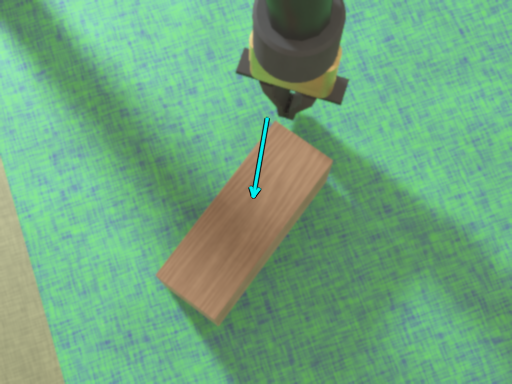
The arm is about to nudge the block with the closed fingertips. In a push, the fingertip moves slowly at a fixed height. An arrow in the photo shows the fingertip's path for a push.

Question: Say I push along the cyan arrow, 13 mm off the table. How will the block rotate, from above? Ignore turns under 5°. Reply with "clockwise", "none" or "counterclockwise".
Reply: clockwise
